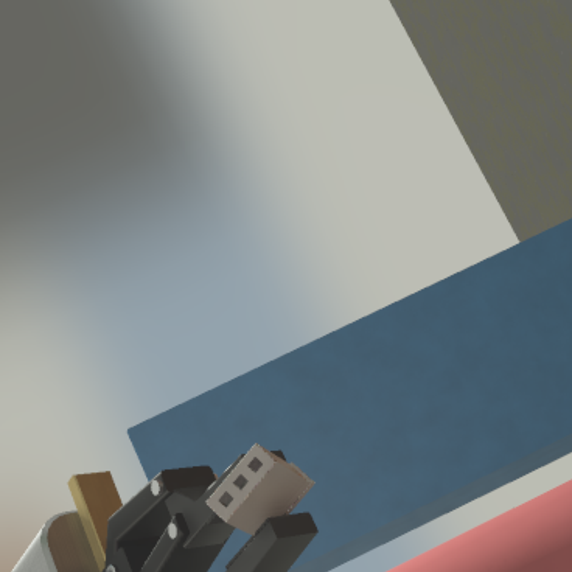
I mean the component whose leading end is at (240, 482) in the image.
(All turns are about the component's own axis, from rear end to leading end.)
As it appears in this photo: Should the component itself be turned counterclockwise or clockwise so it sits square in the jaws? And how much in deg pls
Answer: 21 deg clockwise

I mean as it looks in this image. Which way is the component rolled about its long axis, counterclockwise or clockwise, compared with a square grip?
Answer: counterclockwise

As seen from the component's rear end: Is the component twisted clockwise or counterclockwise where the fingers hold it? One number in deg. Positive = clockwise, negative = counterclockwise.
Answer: 21

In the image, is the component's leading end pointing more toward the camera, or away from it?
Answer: toward

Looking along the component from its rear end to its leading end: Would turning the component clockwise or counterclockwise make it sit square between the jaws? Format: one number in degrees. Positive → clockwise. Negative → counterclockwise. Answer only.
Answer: -21
